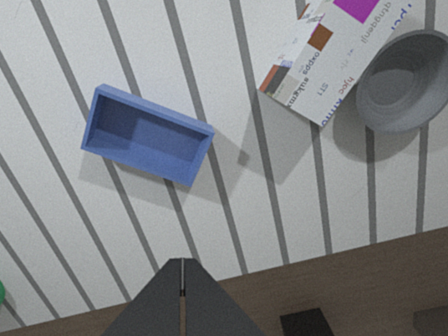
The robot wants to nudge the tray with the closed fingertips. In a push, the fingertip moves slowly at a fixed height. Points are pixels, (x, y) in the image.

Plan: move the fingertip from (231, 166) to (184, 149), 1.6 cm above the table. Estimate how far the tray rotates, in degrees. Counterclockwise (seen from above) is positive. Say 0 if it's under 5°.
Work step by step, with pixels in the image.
In the image, it goes mostly left.
The center of mass is at (149, 135).
The push's line passes through the center of mass.
Pushing left, through the center of mass, slides it with almost no turn.
Answer: 0
